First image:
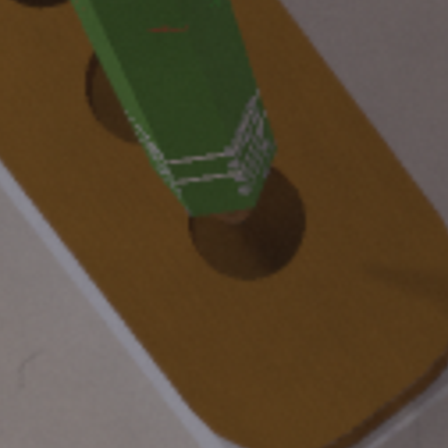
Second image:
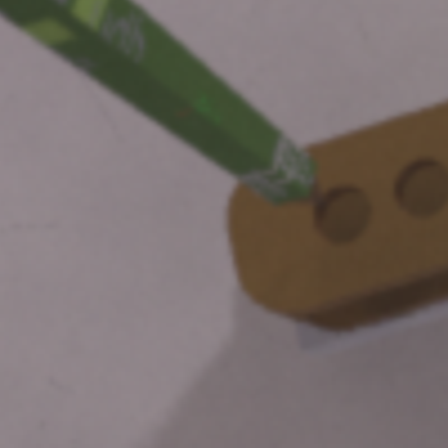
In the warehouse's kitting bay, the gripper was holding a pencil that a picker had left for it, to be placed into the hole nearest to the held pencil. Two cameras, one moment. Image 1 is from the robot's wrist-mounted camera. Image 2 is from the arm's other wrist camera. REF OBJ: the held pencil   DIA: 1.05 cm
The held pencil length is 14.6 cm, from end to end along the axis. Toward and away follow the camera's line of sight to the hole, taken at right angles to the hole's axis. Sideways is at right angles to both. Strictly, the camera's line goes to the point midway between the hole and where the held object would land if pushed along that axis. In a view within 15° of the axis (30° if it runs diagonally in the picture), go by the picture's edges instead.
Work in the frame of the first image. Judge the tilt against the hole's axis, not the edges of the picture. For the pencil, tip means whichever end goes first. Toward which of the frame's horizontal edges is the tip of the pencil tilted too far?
Toward the bottom edge
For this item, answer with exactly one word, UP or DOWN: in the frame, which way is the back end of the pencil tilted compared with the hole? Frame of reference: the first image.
UP
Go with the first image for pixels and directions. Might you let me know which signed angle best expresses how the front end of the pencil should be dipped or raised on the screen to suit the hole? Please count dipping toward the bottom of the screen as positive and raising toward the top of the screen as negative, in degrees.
-7°
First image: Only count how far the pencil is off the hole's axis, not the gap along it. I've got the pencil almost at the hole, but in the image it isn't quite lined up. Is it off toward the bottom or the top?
bottom
